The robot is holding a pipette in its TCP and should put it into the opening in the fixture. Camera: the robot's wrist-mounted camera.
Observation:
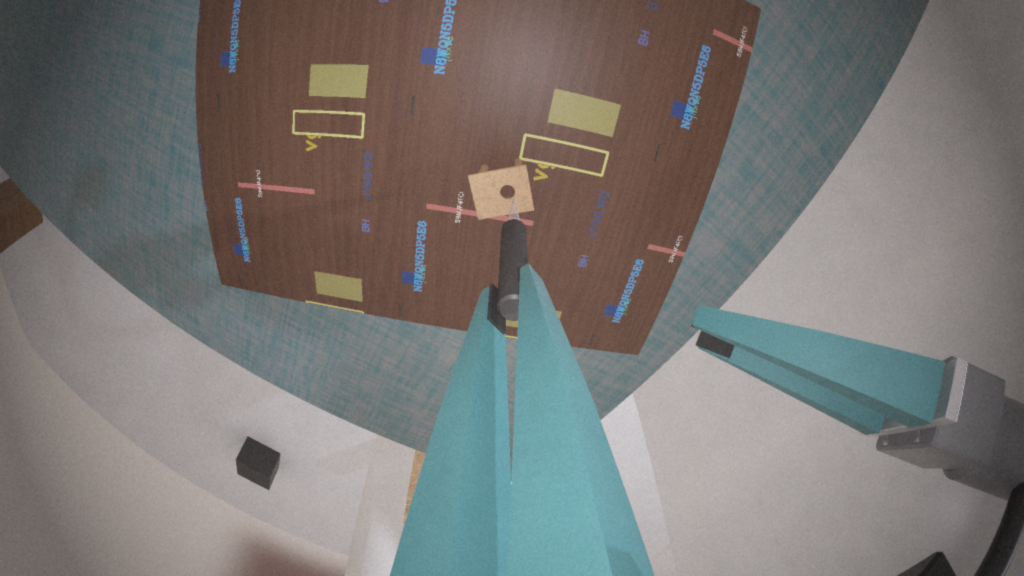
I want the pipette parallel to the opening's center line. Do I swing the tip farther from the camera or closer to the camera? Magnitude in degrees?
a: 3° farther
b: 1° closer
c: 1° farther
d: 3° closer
a
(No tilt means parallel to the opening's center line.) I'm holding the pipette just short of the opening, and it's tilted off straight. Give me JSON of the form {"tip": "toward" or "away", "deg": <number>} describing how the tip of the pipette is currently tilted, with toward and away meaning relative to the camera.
{"tip": "toward", "deg": 3}
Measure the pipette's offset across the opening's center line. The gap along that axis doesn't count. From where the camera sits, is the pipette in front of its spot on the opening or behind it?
behind
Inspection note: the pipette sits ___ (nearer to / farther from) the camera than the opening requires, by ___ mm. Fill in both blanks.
Farther from, 1.8 mm
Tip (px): x=513, y=200
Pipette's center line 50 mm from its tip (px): x=513, y=245
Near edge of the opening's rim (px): x=507, y=184
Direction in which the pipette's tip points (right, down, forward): [0.00, -0.59, 0.81]
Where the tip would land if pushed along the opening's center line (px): x=513, y=195
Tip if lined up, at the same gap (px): x=507, y=196
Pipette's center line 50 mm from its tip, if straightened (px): x=512, y=239
